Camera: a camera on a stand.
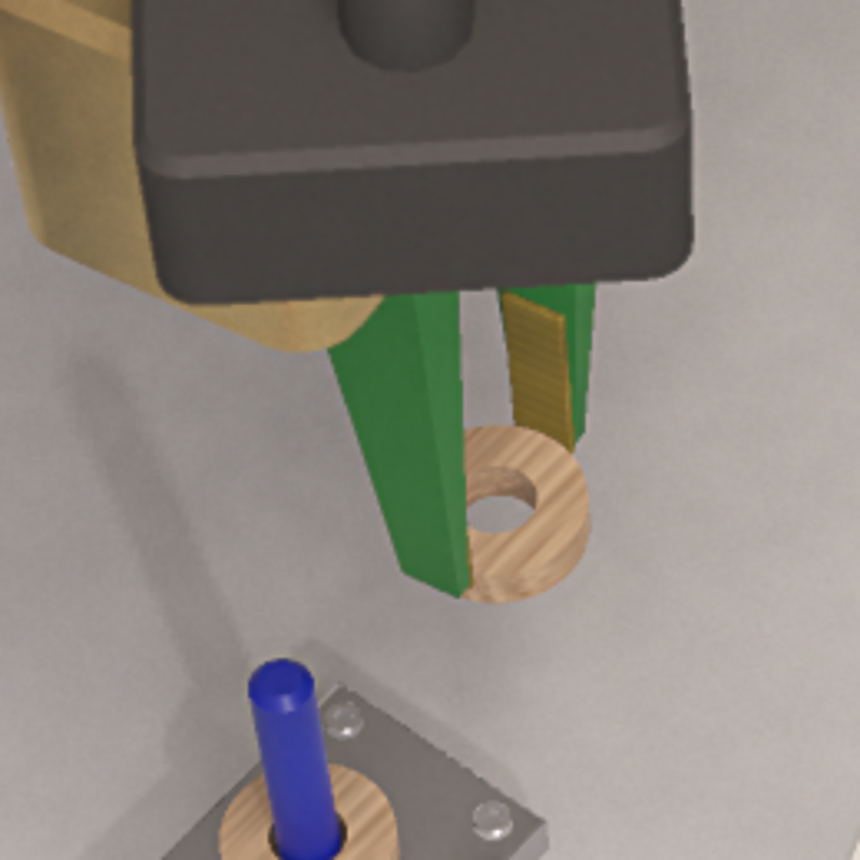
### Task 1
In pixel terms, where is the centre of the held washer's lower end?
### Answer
[498, 529]

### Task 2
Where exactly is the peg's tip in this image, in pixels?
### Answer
[279, 679]

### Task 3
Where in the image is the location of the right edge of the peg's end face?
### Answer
[301, 676]

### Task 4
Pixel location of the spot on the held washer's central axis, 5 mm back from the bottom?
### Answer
[496, 507]

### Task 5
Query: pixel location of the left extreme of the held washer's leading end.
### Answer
[407, 541]

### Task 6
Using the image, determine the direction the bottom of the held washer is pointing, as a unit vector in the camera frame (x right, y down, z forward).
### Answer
[0.00, 0.50, 0.87]

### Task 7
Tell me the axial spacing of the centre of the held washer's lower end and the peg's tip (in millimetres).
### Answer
2.5 mm

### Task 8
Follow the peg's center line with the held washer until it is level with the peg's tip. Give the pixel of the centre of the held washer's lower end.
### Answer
[499, 540]

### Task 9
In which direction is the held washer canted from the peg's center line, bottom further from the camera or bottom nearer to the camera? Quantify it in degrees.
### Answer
further, 1.7 degrees

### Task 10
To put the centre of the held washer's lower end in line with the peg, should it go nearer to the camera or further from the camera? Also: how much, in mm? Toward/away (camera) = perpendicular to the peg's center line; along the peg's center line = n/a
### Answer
nearer, 18.4 mm

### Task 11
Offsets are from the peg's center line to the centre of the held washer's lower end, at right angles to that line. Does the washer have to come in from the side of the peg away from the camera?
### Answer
Yes

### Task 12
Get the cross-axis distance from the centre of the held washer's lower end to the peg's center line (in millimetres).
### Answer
37.3 mm

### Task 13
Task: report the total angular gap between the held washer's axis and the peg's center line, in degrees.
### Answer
1.7 degrees
